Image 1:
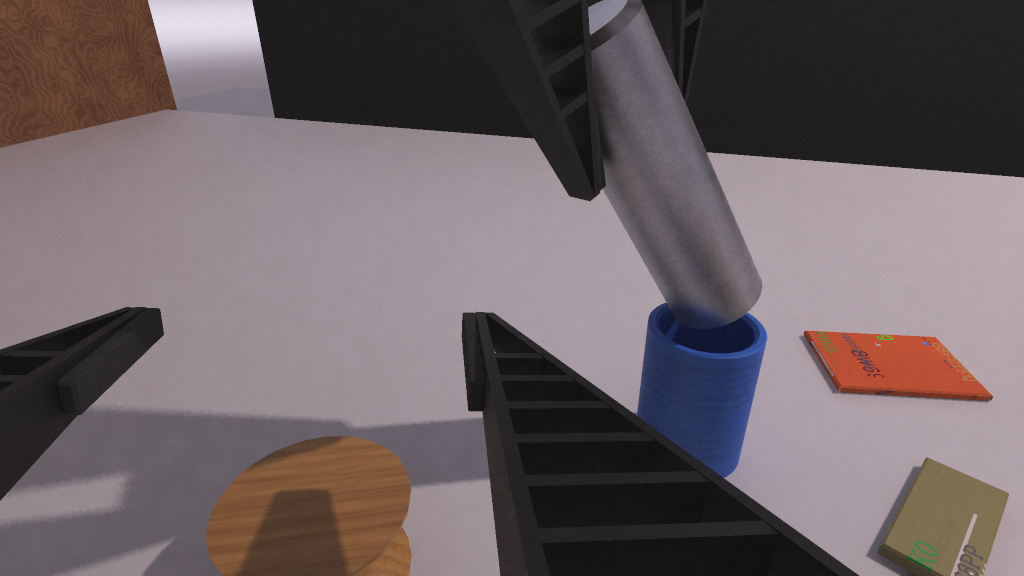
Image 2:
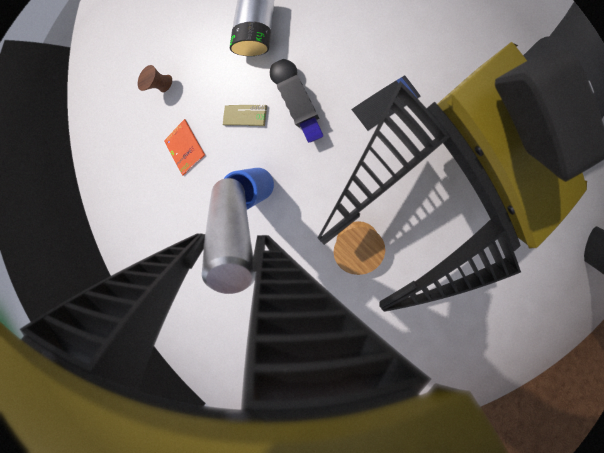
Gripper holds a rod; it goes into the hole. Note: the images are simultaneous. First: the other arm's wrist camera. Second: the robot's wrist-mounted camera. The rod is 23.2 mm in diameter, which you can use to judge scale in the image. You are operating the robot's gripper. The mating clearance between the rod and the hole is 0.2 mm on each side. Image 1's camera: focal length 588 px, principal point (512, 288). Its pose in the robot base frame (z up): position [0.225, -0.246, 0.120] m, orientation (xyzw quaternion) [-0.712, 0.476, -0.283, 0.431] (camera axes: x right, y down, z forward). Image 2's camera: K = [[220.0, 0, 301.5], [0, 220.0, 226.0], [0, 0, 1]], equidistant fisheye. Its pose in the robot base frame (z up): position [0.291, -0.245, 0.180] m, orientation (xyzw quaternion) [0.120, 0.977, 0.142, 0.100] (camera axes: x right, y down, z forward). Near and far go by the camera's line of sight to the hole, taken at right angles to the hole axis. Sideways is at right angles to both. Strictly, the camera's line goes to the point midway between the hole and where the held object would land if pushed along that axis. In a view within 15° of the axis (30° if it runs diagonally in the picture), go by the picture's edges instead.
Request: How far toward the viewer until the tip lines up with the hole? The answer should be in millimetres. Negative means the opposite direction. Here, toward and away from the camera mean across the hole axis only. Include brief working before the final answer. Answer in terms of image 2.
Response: Image 2: tip at (228, 192), hole at (237, 191)
Image 1: tip at (717, 300), hole at (706, 325)
Let g be the gap along the axis, d the offset away from image 2's camera, and s the offset downward in image 2
s ≈ -1.7 mm
In image 2 it looks 6.6 mm out along the axis: 0.46 g + 0.89 d + 0.01 s = 6.6
In image 1 it looks 6.9 mm out along the axis: 0.87 g + 0.5 d = 6.9
Solving: g = 5.2 mm, d = 4.7 mm
Answer: 4.7
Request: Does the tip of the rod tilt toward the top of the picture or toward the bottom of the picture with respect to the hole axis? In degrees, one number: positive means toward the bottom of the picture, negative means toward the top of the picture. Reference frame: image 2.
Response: -26
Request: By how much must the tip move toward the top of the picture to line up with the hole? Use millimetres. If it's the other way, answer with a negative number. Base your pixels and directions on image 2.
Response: -1.7
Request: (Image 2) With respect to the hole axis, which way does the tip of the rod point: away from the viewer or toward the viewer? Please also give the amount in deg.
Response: away, 19°
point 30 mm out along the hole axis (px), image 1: (725, 215)
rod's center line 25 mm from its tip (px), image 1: (682, 228)
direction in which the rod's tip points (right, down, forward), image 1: [0.52, 0.69, 0.51]
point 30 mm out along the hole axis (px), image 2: (216, 199)
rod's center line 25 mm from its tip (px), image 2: (227, 211)
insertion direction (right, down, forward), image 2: [0.16, -0.30, 0.94]
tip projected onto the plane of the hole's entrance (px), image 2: (231, 191)
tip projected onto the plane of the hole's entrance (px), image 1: (714, 317)
